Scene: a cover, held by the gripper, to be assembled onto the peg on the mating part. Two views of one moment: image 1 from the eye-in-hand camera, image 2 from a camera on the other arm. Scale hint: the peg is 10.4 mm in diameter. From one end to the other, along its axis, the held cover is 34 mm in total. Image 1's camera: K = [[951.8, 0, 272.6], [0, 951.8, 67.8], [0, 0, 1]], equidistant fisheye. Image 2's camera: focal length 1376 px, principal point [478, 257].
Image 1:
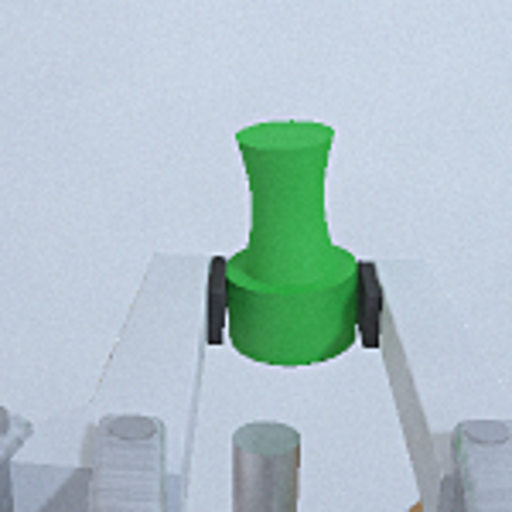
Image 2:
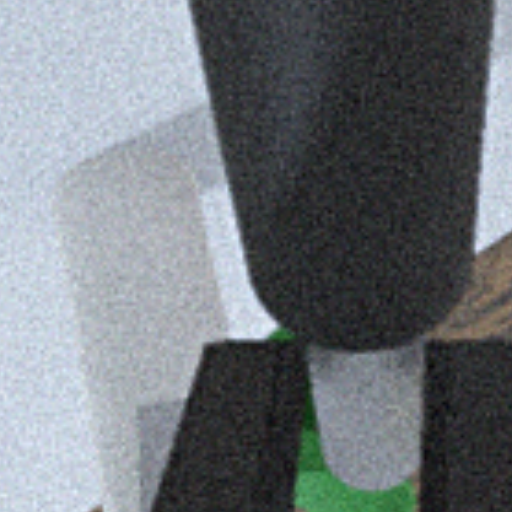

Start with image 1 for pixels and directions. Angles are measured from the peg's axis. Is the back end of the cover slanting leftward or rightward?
It slants leftward.
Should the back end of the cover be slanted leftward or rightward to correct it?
It should be slanted rightward.
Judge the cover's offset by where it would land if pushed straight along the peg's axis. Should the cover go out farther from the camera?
No
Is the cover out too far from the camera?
Yes
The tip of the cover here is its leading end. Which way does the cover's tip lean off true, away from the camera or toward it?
Away
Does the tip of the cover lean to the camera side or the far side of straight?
It leans to the far side, by 5°.
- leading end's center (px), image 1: [293, 334]
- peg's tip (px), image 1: [266, 437]
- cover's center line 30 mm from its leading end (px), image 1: [285, 158]
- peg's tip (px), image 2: [373, 442]
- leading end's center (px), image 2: [325, 387]
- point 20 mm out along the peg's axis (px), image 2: [377, 506]
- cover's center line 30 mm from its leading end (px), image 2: [357, 491]
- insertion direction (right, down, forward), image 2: [0.04, -0.49, -0.87]
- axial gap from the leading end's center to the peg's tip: 12.2 mm
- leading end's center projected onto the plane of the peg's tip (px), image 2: [319, 341]
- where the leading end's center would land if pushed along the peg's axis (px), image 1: [290, 401]
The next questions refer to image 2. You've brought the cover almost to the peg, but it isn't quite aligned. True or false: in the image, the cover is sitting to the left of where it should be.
True
